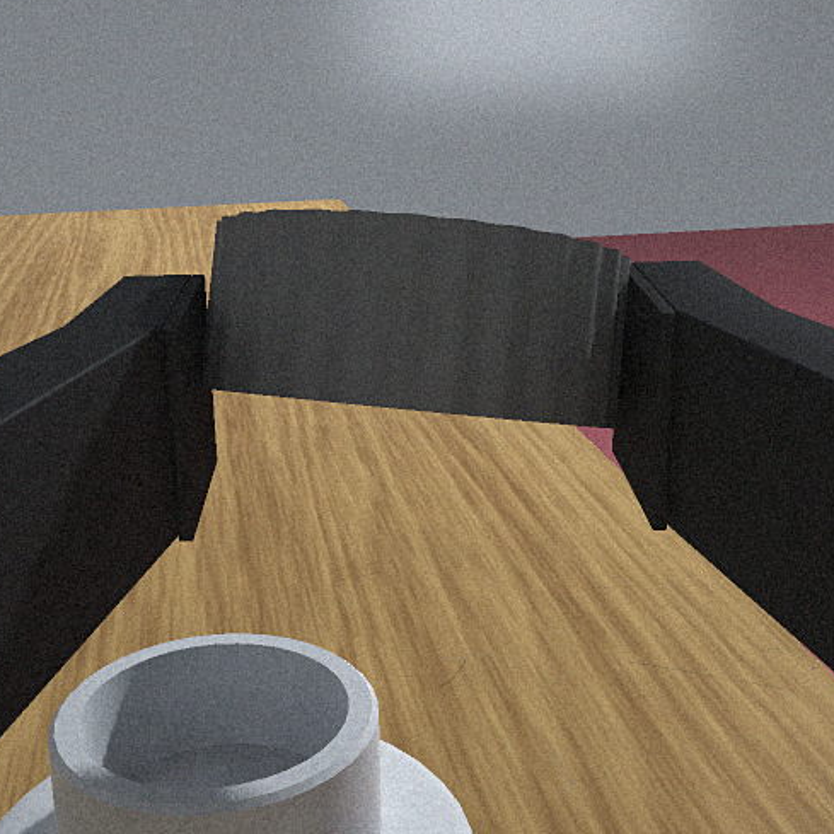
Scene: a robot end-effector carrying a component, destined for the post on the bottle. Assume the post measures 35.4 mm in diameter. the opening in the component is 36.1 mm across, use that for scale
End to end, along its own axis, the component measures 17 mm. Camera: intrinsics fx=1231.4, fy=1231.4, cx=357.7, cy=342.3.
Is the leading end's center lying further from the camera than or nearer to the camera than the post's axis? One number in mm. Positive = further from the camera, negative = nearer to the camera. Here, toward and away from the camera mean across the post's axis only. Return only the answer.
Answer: -1.9
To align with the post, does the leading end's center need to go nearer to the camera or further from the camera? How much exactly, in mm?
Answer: further, 1.9 mm
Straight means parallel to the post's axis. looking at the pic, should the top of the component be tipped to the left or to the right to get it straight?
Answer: left
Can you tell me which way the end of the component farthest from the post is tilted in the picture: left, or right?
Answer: Right
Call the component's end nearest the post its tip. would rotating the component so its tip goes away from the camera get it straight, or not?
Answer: yes
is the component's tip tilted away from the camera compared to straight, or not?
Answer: no
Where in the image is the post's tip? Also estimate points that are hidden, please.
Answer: x=215, y=708
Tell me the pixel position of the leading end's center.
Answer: x=406, y=408
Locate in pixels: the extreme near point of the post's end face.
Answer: x=205, y=803
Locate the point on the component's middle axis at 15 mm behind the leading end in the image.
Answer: x=420, y=260
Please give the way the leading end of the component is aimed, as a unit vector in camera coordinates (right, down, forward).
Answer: [-0.10, 0.99, -0.04]
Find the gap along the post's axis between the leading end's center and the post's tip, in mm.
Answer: 33.6 mm
